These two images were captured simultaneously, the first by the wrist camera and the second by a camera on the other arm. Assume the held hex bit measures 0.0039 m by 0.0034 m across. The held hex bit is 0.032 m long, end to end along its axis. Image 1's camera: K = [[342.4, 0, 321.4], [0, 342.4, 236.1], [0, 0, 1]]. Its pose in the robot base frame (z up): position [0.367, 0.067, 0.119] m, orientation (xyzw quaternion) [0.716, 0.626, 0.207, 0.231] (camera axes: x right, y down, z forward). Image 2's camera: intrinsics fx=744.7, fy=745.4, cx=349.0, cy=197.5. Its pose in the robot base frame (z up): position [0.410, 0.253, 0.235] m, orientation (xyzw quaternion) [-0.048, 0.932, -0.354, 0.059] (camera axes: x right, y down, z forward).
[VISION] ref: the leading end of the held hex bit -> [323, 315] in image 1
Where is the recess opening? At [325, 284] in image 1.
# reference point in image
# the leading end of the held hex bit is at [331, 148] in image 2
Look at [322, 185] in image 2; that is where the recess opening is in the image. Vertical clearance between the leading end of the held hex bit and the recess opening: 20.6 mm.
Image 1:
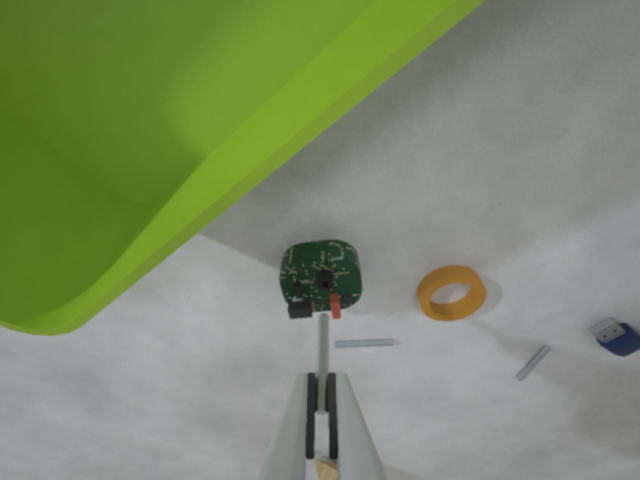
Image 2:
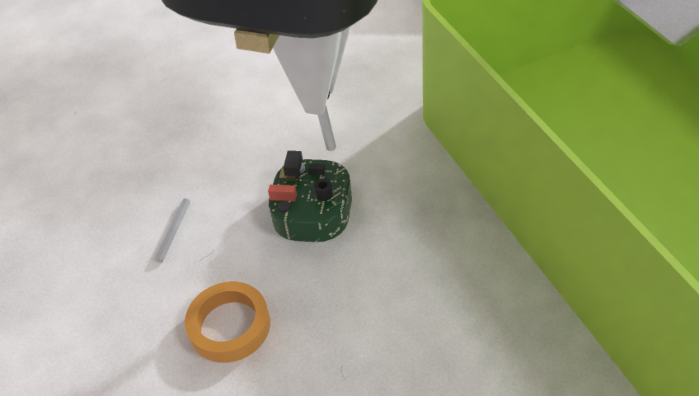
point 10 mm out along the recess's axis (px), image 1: [325, 303]
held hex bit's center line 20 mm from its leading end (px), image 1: [322, 370]
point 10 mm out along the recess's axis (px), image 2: [320, 167]
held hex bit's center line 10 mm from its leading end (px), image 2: [326, 128]
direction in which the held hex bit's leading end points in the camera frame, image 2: [0.17, 0.70, 0.69]
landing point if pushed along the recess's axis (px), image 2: [336, 185]
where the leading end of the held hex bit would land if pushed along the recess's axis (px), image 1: [323, 275]
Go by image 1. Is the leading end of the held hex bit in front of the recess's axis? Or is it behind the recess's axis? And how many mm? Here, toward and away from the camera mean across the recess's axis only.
in front, 5.4 mm
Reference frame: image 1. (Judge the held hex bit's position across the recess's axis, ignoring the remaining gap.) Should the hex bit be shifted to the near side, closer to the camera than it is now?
No
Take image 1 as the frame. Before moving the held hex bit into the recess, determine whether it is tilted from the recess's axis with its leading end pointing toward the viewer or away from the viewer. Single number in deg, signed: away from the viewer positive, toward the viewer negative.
-6
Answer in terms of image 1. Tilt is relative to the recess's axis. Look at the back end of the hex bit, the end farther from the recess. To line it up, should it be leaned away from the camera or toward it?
Toward it
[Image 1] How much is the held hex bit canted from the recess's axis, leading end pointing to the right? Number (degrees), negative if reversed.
2
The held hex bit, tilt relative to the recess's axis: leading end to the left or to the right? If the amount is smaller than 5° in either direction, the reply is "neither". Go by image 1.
neither
